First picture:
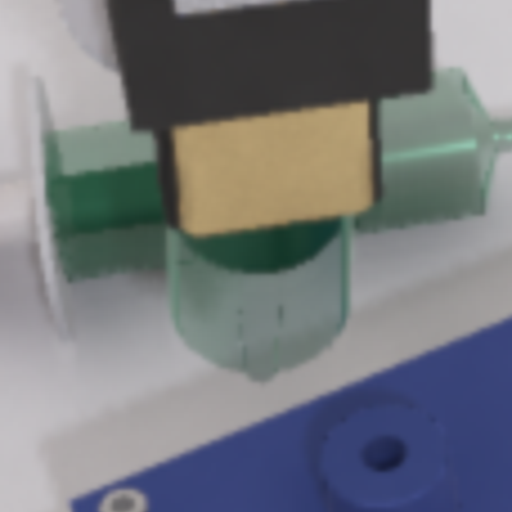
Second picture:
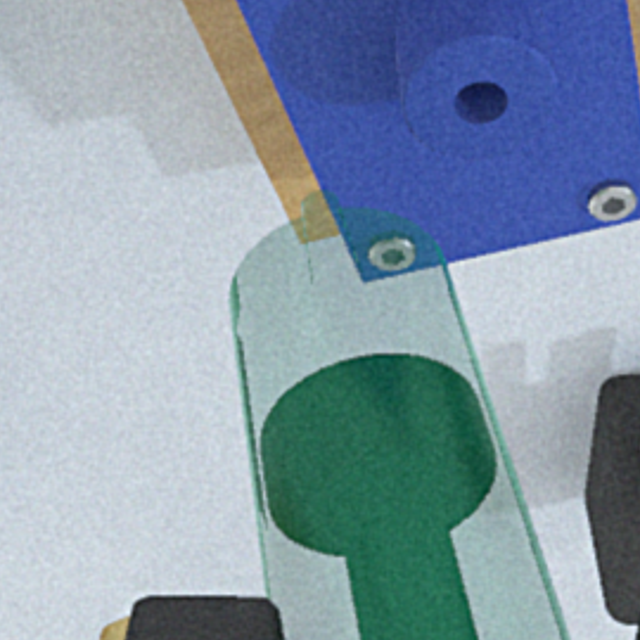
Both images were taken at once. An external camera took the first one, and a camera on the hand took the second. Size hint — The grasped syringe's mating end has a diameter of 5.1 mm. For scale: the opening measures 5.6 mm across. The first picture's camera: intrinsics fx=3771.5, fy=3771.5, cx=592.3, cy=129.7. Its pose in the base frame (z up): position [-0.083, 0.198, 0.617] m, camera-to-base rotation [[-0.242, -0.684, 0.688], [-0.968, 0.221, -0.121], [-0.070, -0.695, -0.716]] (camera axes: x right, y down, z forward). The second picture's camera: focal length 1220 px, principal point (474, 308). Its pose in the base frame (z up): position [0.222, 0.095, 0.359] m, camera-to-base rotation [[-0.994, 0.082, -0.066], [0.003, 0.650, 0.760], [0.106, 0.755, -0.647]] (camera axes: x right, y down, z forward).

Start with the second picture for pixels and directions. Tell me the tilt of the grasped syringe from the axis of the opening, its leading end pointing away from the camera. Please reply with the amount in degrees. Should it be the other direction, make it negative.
+6

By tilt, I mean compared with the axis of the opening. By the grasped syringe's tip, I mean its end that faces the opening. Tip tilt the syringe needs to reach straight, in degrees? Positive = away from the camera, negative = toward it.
-6°

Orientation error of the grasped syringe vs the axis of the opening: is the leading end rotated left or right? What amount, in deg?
7 deg left

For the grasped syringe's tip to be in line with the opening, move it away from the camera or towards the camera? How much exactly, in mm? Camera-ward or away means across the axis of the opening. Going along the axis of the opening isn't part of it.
11.7 mm towards

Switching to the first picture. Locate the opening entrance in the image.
(384, 453)

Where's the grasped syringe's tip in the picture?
(260, 369)

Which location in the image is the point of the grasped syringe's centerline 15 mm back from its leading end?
(259, 298)

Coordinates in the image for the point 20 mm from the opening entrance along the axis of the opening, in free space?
(365, 345)

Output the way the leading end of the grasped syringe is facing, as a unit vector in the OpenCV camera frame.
[-0.06, 0.62, 0.78]

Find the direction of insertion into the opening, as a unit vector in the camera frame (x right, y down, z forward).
[0.07, 0.69, 0.72]

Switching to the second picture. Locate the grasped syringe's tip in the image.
(320, 204)

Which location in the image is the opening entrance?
(480, 103)

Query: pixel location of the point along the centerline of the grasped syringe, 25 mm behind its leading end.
(357, 367)

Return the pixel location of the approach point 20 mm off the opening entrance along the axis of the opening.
(505, 246)

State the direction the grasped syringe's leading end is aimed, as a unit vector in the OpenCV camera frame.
[-0.23, -0.67, 0.71]

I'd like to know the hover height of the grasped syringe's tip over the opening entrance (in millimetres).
0.4

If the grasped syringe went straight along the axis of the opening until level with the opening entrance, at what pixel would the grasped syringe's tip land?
(319, 202)

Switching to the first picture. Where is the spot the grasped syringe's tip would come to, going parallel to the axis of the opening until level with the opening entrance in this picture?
(260, 371)

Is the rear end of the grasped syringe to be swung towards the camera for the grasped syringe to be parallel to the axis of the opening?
No

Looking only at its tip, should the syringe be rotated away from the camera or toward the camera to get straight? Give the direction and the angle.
Toward the camera, 7°
